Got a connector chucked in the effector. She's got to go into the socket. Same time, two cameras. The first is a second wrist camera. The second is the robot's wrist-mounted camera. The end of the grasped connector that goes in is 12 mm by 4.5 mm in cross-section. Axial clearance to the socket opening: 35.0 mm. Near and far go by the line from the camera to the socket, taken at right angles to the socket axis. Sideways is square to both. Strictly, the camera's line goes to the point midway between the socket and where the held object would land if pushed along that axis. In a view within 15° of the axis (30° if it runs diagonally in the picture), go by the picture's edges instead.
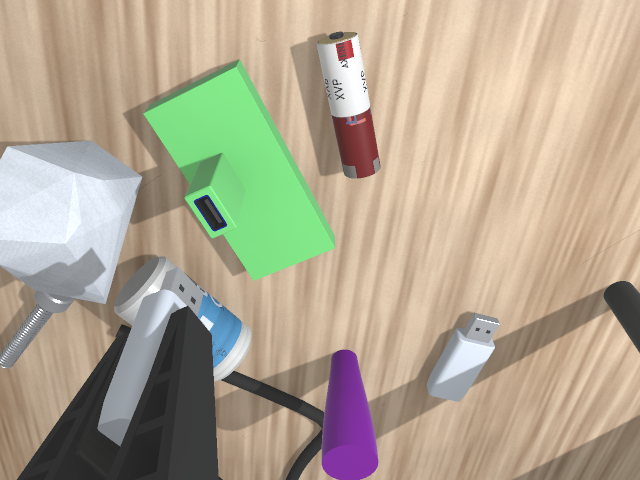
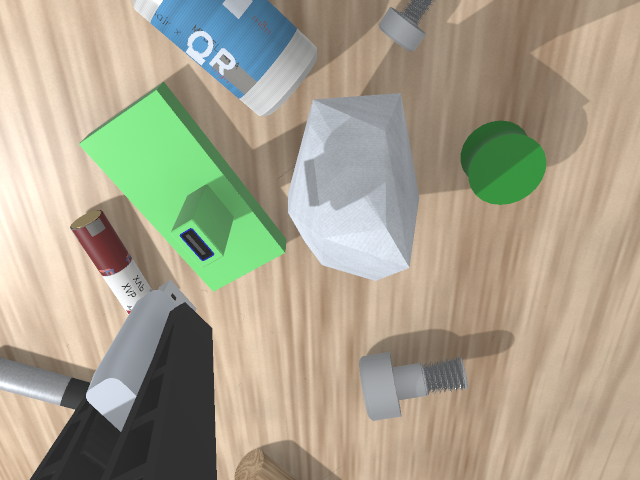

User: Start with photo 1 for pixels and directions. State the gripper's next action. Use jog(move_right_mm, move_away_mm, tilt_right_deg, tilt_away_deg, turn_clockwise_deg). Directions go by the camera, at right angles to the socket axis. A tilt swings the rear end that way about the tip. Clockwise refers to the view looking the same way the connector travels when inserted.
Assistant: jog(0.4, -3.7, -1, -8, 2)
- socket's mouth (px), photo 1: (210, 213)
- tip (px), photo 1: (185, 282)
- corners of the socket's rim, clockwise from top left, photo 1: (194, 201), (207, 195), (226, 225), (214, 230)
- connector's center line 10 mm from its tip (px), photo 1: (177, 308)
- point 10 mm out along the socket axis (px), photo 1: (205, 228)
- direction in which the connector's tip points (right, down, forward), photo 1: [0.03, -0.64, 0.77]
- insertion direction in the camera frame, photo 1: [0.00, -0.52, 0.85]
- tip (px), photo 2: (178, 297)
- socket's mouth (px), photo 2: (197, 244)
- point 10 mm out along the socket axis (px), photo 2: (191, 260)
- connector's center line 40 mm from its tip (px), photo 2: (139, 383)
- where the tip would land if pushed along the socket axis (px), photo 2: (200, 236)
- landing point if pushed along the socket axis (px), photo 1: (206, 221)
